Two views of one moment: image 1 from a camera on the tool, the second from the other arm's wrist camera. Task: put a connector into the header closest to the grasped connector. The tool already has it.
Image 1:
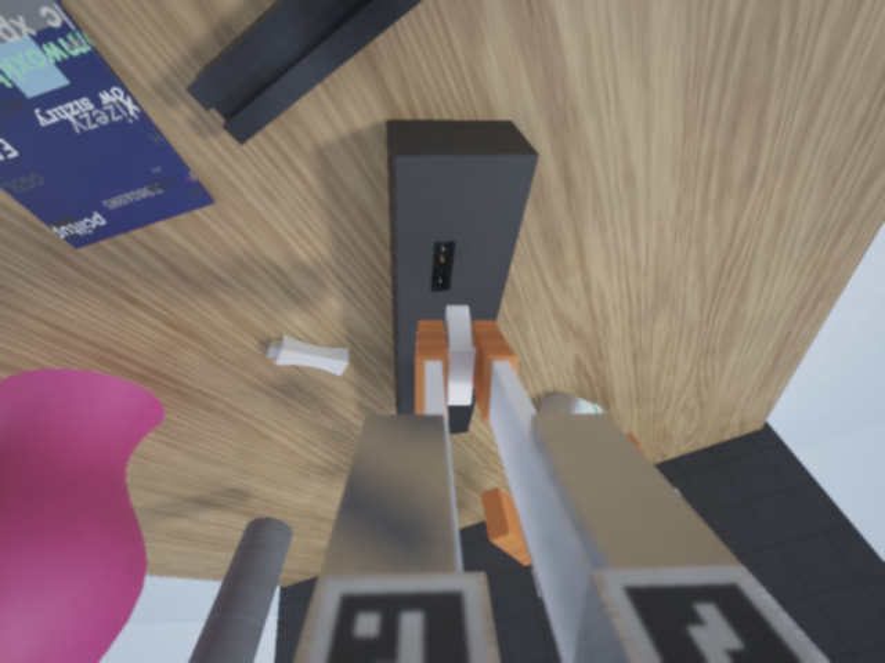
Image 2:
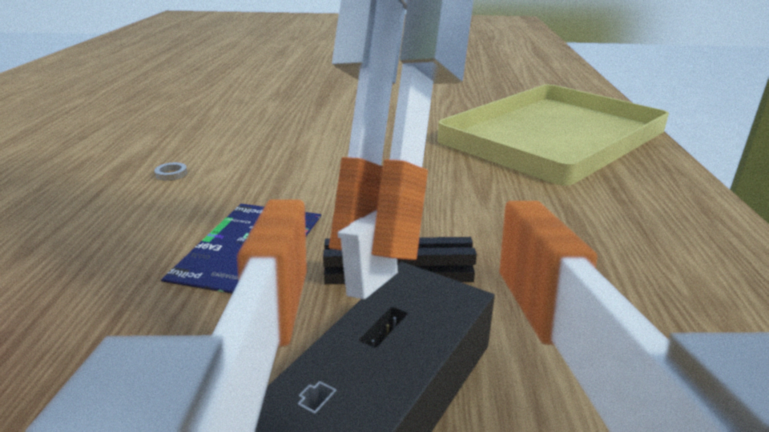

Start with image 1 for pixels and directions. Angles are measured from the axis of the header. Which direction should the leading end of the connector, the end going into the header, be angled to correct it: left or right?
left

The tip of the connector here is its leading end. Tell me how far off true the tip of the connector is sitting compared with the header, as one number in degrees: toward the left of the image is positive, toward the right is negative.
-7°

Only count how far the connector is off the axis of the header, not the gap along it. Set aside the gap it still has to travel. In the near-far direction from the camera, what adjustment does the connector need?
Move it nearer the camera.

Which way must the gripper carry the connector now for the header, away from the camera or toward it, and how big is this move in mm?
Toward the camera, 10 mm.

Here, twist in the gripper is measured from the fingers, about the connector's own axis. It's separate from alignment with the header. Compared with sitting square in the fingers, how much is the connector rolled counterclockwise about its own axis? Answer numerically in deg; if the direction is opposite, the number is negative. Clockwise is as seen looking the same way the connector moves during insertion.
1

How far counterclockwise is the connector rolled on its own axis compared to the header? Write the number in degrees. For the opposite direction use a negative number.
3

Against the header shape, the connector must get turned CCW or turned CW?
CW

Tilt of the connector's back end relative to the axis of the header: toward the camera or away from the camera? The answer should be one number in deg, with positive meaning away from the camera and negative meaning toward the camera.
-10
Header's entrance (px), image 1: [442, 268]
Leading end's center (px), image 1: [456, 331]
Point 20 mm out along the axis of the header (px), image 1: [451, 298]
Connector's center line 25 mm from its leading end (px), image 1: [460, 376]
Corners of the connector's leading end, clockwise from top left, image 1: [446, 305], [468, 305], [464, 355], [445, 355]
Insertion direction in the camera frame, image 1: [-0.19, -0.74, 0.65]
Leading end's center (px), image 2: [373, 283]
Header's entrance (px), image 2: [384, 326]
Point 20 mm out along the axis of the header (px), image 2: [384, 289]
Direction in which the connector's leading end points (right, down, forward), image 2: [0.07, 0.95, 0.30]
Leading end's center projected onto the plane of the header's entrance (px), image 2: [373, 339]
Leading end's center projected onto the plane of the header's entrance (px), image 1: [442, 284]
